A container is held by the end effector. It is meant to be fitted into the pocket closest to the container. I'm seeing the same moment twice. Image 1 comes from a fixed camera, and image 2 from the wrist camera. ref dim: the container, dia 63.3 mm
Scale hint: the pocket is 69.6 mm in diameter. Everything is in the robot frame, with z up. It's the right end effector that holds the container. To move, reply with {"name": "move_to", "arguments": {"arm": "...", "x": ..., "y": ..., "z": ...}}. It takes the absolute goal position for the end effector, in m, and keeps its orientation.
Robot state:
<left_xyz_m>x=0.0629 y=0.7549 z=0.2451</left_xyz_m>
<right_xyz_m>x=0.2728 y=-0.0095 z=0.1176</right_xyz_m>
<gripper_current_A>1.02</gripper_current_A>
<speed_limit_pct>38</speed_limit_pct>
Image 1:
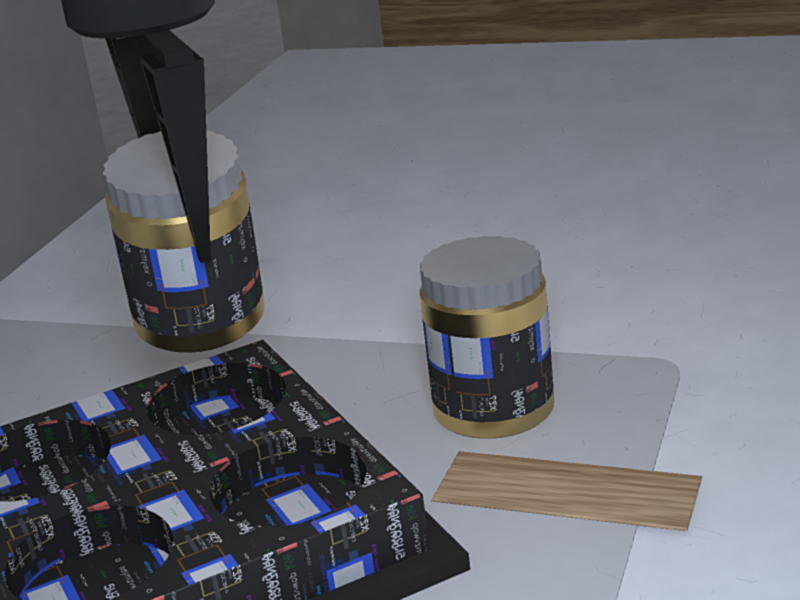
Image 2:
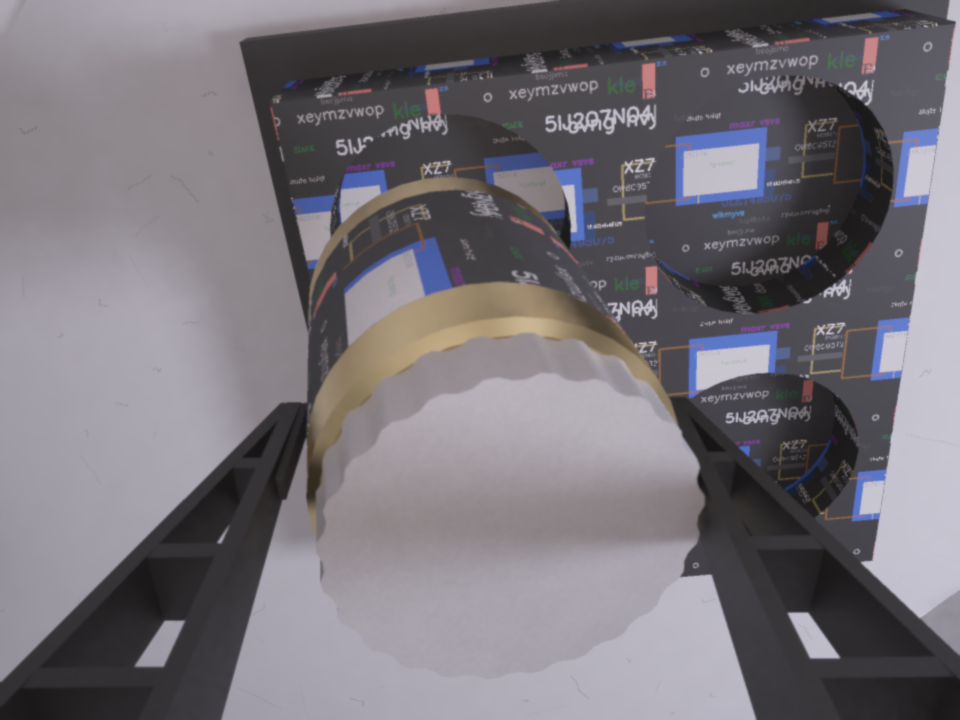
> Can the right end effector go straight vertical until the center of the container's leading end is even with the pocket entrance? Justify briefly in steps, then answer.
Now at x=0.2728 y=-0.0095 z=0.1176
Move by x=0.0000 y=0.0000 z=-0.0455
x: 0.2728 + 0.0000 = 0.2728
y: -0.0095 + 0.0000 = -0.0095
z: 0.1176 - 0.0455 = 0.0721
Answer: {"name": "move_to", "arguments": {"arm": "right", "x": 0.2728, "y": -0.0095, "z": 0.0721}}
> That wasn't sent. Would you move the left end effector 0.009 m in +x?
{"name": "move_to", "arguments": {"arm": "left", "x": 0.0719, "y": 0.7549, "z": 0.2451}}
